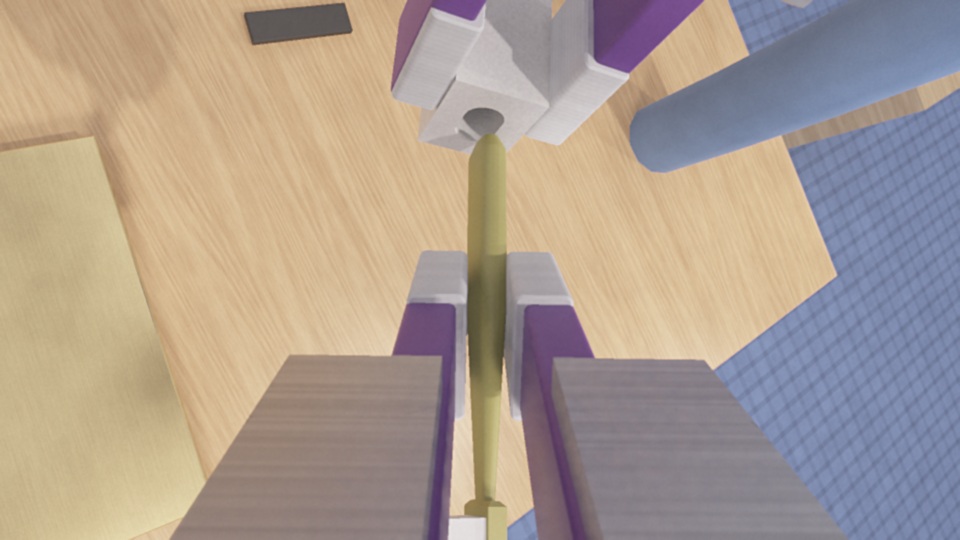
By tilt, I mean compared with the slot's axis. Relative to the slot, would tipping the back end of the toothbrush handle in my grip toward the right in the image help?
No

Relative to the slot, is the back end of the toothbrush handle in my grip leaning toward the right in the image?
Yes

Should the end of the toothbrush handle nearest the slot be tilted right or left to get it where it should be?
right

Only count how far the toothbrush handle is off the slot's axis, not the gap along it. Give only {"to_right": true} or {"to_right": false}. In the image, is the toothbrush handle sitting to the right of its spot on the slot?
{"to_right": true}

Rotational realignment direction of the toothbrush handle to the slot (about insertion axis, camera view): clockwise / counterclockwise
counterclockwise

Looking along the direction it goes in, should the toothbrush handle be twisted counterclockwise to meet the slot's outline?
Yes.

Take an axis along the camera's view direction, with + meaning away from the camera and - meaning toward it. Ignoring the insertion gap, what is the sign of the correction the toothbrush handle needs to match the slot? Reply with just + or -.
-

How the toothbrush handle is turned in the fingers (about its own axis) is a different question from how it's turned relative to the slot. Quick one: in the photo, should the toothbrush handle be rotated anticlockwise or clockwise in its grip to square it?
It should be rotated anticlockwise in its grip.

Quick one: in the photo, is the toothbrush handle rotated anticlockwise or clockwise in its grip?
It's rotated clockwise in its grip.
